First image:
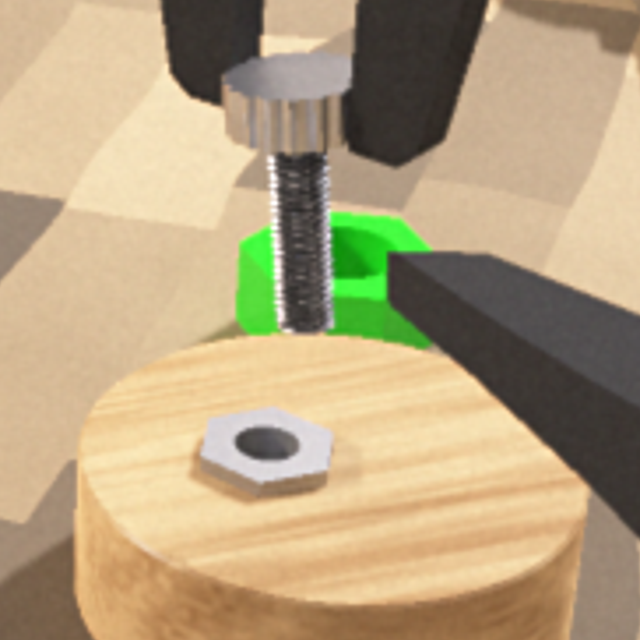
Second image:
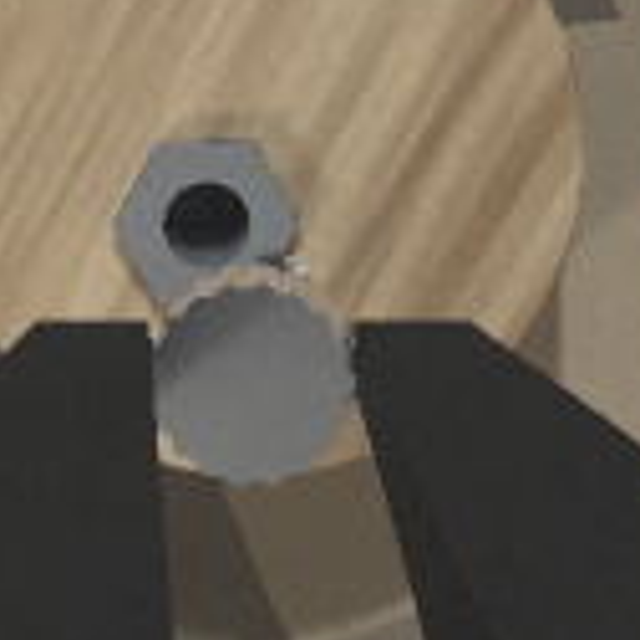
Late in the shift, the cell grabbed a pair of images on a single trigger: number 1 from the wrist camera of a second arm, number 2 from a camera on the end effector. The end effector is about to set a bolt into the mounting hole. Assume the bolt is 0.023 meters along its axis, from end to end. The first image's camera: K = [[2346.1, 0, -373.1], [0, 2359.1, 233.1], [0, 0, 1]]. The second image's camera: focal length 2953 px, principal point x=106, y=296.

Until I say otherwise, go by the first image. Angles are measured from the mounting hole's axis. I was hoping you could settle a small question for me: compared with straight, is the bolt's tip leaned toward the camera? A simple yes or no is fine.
Yes

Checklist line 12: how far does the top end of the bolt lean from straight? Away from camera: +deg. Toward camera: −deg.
3.7°

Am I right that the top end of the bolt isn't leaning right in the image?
Yes

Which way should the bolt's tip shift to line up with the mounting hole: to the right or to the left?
left

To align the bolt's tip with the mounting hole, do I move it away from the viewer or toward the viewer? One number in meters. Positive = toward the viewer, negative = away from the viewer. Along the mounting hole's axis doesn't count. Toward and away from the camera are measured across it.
-0.003

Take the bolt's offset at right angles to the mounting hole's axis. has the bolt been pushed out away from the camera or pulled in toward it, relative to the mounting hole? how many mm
pulled in toward the camera, 3 mm
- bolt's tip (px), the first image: x=305, y=325
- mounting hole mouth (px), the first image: x=267, y=443
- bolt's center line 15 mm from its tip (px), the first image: x=298, y=167
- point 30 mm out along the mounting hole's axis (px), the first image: x=284, y=151
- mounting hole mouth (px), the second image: x=206, y=225
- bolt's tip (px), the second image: x=274, y=289
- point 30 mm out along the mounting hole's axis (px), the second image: x=223, y=334
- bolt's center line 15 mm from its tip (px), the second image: x=260, y=348
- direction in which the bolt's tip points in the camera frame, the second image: [0.11, -0.24, 0.97]
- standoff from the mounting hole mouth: 0.015 m
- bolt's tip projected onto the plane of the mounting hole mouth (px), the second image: x=263, y=239
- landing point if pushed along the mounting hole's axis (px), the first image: x=296, y=464

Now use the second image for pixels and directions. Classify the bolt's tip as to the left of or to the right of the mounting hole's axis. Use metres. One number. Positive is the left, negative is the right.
-0.004

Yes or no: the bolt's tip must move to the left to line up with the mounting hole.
yes
